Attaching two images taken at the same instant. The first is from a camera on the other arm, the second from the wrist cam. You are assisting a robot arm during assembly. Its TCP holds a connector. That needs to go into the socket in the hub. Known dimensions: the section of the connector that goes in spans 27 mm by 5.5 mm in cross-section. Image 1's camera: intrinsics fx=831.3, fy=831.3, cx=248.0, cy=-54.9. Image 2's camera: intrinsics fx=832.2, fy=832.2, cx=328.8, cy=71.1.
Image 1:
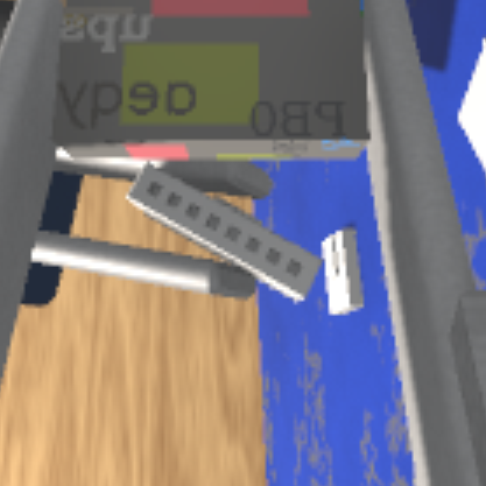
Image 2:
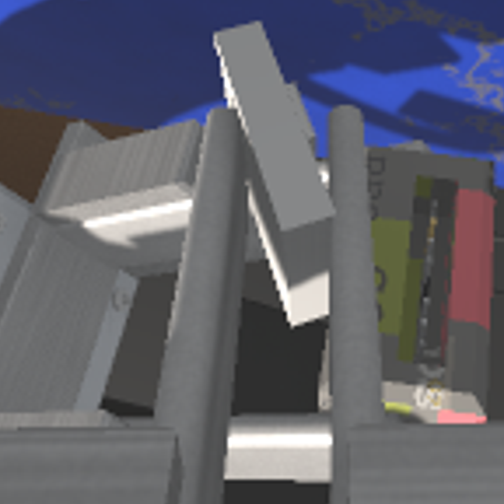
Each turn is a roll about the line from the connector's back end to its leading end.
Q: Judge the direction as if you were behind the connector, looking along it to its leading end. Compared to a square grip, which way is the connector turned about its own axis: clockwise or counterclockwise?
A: Counterclockwise
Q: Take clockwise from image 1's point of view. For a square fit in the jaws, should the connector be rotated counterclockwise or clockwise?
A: Counterclockwise
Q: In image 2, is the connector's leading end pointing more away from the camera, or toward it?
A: Away
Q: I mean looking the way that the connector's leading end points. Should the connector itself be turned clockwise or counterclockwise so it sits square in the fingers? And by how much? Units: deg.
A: Clockwise, 19°
